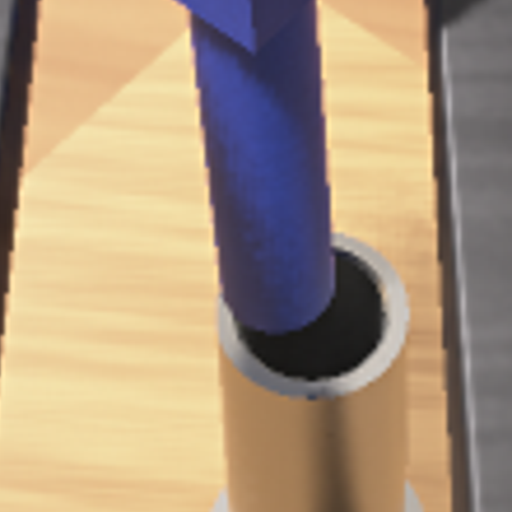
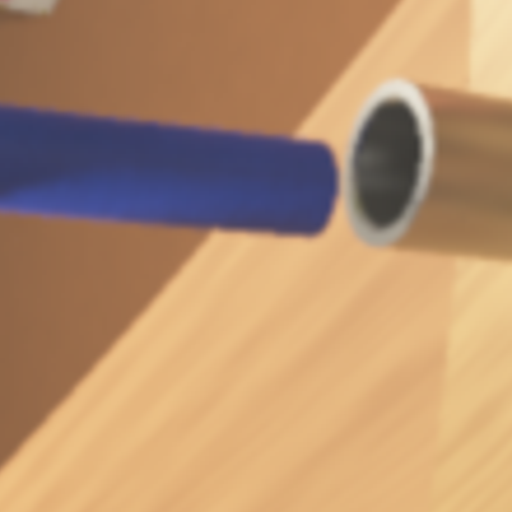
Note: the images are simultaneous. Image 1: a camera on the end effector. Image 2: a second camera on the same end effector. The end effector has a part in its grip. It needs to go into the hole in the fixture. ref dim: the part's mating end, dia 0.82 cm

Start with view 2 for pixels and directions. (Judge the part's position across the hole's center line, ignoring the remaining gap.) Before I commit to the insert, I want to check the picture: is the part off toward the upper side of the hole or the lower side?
It's off toward the lower side in the picture.
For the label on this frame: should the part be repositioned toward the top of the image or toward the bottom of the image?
Top
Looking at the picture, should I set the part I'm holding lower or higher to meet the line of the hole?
higher
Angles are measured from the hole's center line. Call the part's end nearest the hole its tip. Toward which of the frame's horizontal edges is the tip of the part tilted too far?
Toward the top edge
